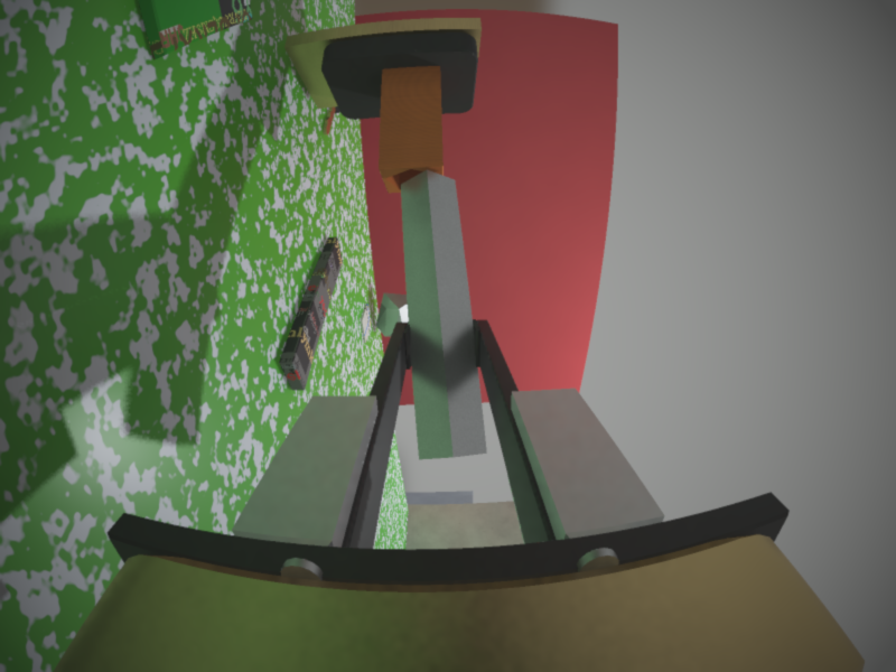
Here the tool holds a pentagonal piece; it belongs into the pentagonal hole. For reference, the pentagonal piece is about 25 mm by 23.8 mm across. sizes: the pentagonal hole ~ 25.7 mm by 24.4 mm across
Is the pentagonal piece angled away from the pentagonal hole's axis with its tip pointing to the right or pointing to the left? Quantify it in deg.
Left, 3°
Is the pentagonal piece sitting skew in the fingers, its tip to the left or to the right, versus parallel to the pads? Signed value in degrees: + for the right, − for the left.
-3
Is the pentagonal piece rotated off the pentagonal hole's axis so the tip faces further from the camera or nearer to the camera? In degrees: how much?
Further, 15°
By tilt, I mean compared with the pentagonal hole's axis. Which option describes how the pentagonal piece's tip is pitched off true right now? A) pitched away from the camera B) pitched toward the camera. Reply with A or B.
A
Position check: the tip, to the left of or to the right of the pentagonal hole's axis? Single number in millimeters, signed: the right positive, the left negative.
6.9
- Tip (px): [428, 187]
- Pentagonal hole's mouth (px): [413, 180]
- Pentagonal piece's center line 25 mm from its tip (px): [432, 232]
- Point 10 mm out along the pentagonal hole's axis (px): [413, 199]
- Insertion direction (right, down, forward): [-0.03, -1.00, 0.02]
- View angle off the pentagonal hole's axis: 67°
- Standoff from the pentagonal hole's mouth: 4.4 mm
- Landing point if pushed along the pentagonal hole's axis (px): [428, 178]
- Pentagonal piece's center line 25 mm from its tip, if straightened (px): [429, 238]
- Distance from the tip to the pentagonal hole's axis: 7.1 mm
